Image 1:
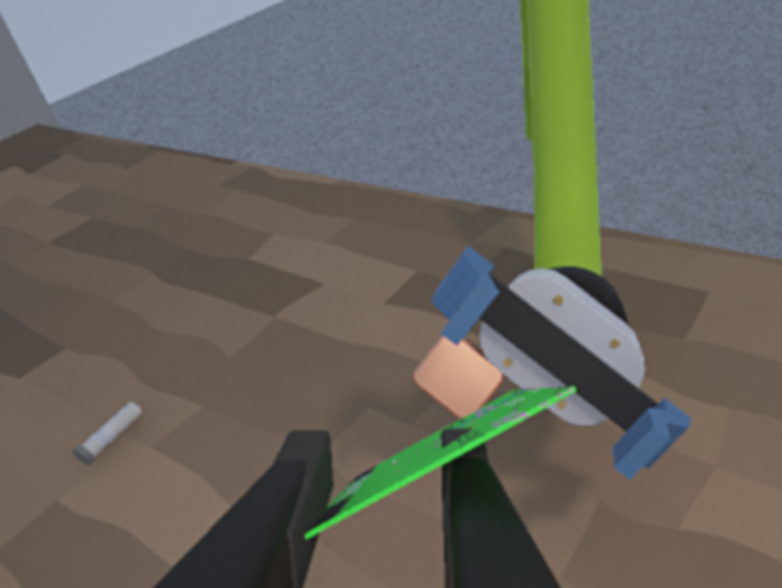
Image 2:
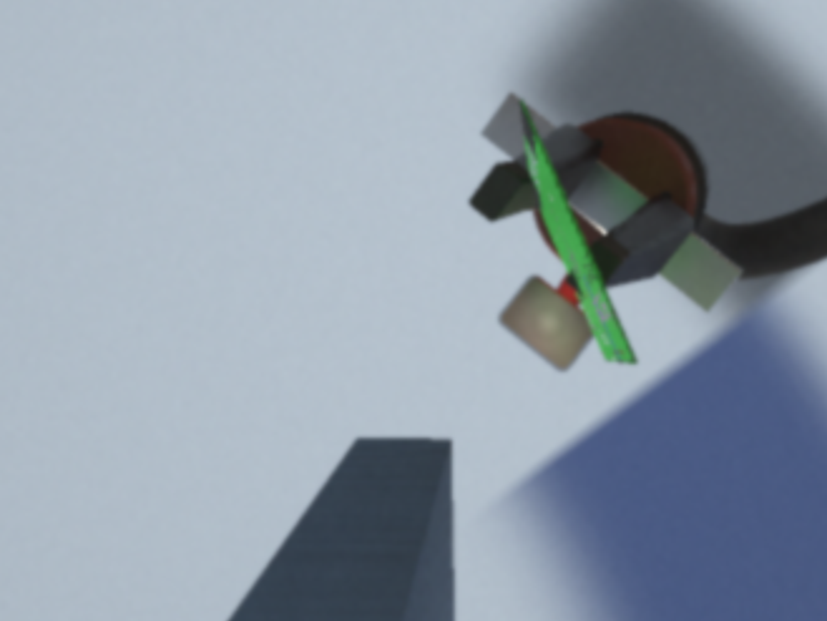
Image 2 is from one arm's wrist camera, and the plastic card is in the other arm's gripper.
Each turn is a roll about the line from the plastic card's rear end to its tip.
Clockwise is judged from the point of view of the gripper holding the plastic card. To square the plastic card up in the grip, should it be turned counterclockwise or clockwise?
clockwise

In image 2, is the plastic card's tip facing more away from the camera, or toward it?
toward

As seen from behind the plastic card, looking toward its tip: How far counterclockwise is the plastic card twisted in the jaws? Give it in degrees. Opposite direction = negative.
28.0

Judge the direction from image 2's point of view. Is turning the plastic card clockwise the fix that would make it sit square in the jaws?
no

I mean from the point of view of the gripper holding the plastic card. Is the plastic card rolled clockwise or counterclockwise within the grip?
counterclockwise

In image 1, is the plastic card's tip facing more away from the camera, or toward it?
away
